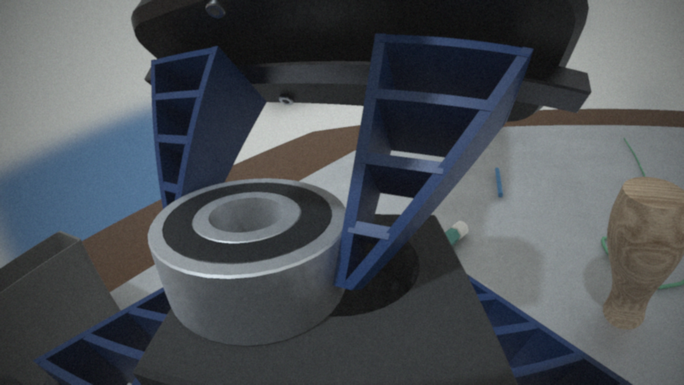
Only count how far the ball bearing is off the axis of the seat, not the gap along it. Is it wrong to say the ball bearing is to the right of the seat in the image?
Yes
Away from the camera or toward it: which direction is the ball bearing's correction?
Away from the camera.
